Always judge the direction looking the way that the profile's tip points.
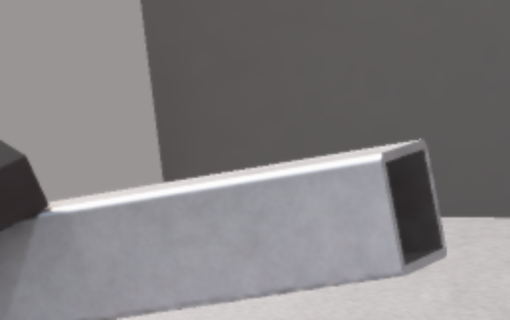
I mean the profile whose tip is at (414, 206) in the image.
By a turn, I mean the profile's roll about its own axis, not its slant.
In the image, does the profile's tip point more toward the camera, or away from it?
toward
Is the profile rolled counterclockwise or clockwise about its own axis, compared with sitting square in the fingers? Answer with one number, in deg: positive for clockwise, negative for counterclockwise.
-22
